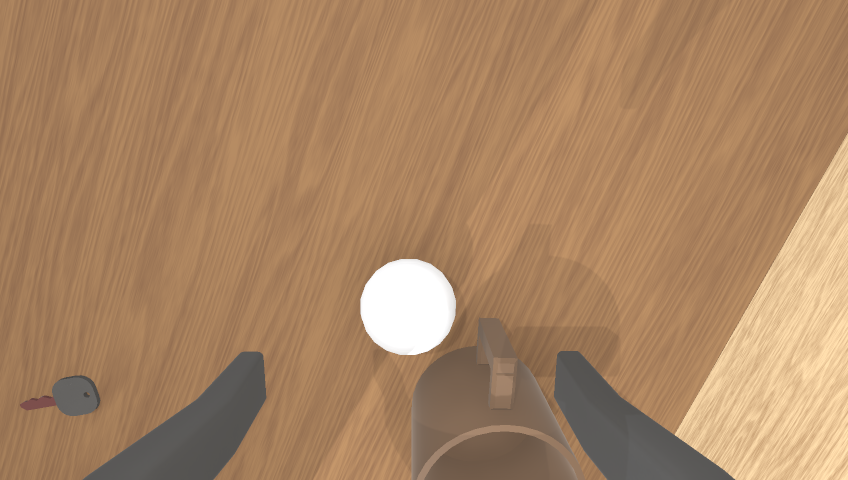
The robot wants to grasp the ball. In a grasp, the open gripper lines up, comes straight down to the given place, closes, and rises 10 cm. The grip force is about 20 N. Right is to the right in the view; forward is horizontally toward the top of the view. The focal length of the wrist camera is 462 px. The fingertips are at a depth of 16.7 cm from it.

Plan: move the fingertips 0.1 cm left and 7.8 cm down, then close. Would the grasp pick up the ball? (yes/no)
no

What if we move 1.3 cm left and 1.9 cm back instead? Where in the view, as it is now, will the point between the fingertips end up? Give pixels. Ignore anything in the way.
[375, 424]

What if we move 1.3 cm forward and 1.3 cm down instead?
[411, 327]
